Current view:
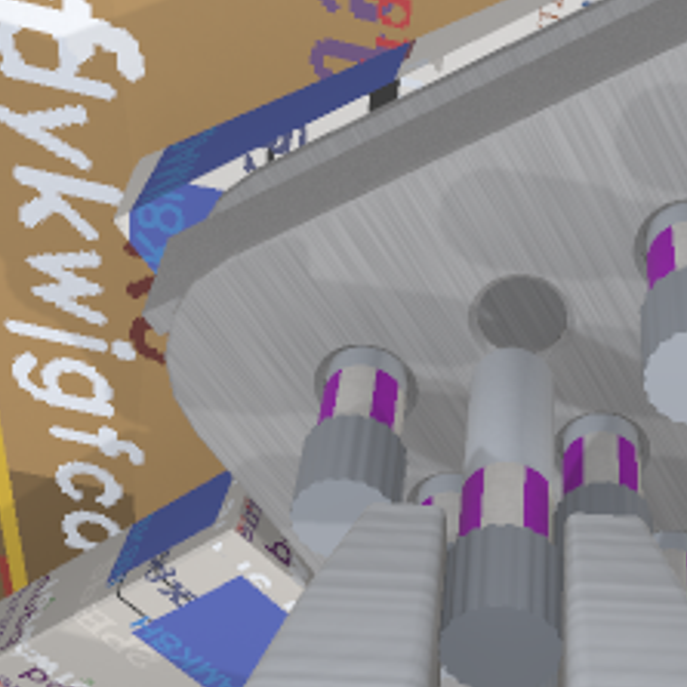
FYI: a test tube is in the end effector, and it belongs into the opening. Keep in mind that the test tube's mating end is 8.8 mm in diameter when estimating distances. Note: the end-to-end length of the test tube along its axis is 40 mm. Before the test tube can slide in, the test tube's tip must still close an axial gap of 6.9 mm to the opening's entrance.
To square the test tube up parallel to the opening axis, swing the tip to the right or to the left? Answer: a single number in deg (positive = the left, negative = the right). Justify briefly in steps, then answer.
Tip at [512, 379]
30 mm back along its center line: [504, 571]
If it were straight, that would be at [504, 571]
The difference has a component of 0.1 px to the right
At about 11.01 px/mm, that's 0.1 / 11.01 = 0.0 mm
Its tail end leans asin(0.0 / 30) = 0° that way
Answer: 0
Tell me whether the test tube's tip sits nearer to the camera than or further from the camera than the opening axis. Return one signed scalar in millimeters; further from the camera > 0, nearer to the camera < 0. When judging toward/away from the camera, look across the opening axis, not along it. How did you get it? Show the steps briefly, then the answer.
Tip at [512, 379], opening at [521, 321]
Gap along the axis ≈ 6.9 mm
Pushed straight in, it lands at [514, 341]
Its miss has a component of 20.7 px further from the camera
Scale that way ≈ 7.97 px/mm
Offset = 20.7 / 7.97 = 2.6 mm
Answer: 2.6
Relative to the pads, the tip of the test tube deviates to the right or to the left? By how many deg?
0°
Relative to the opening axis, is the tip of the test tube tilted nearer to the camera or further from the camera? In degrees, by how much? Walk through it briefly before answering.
If it were straight, the test tube would be seen about 35° from end-on
It's seen about 35° from end-on
Its tail end leans 35 - 35 = 0°
Answer: 0°
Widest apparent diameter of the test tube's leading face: 75 px
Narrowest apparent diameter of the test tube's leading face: 62 px
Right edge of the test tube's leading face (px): [550, 381]
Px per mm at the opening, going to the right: 9.4
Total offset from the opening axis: 2.7 mm
